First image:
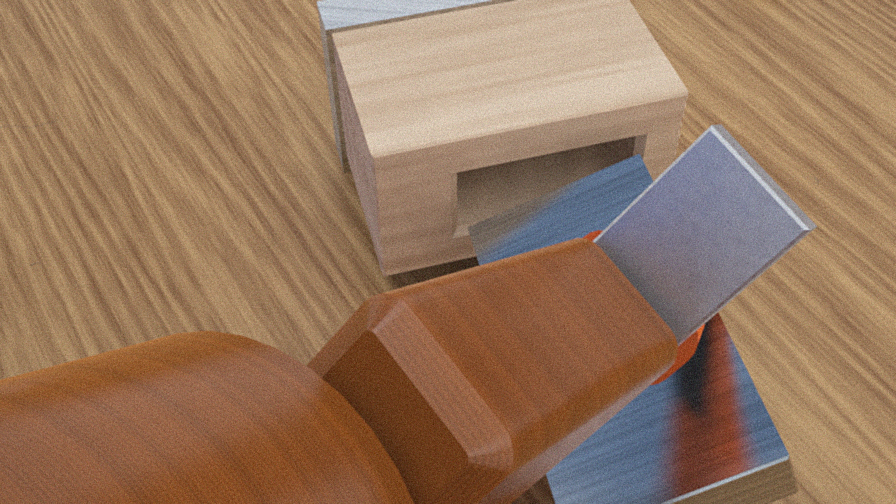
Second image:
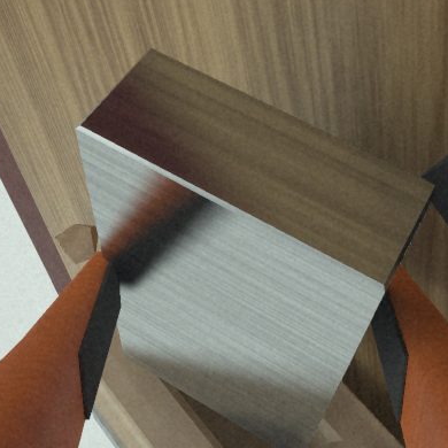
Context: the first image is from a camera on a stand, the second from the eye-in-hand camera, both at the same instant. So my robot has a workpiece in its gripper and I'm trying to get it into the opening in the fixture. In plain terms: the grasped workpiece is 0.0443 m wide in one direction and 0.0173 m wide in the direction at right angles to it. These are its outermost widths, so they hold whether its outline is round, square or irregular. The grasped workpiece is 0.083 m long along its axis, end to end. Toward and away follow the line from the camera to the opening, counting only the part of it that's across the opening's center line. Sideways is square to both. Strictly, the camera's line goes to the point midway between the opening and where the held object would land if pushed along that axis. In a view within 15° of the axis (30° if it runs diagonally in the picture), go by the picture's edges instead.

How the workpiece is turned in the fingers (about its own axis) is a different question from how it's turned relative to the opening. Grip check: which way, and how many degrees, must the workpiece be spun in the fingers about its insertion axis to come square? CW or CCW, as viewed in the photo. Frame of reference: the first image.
CCW 30°

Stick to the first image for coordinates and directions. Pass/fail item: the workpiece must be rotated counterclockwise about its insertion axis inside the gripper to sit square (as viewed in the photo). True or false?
True

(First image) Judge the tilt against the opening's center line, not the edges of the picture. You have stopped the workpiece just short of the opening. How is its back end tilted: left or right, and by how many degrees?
Left, 2°

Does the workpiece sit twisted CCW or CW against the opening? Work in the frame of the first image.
It sits twisted 20° CCW.

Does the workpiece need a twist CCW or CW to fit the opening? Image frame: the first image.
It needs a 20° twist CW.
